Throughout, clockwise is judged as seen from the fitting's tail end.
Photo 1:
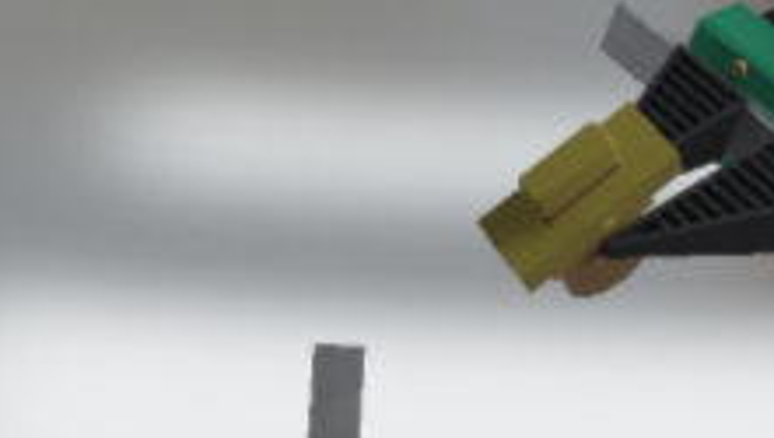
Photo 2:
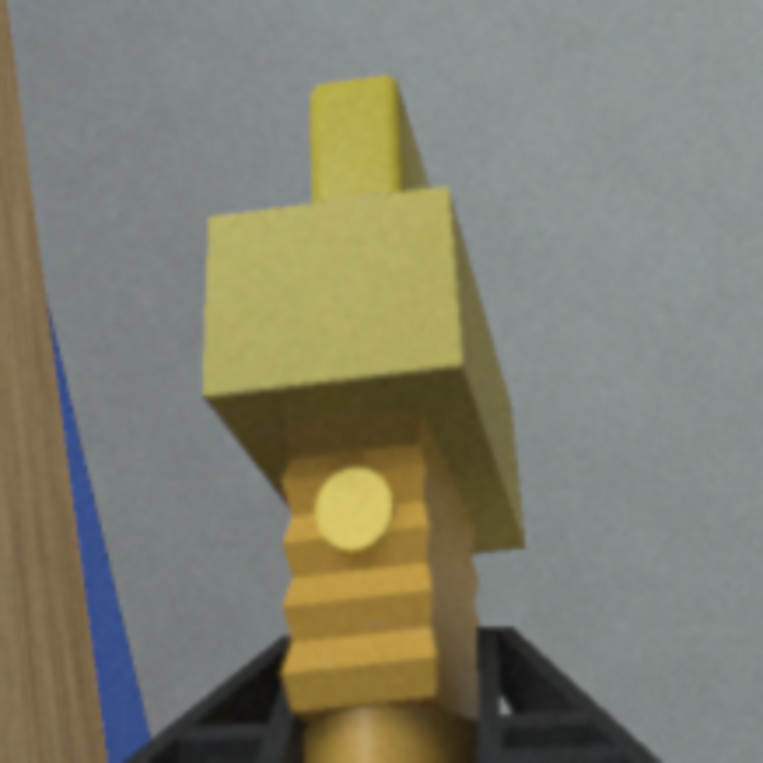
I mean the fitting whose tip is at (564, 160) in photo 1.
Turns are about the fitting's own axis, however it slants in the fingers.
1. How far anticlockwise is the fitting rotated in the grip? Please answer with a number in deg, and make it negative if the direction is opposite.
6
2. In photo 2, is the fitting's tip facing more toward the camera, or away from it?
Away
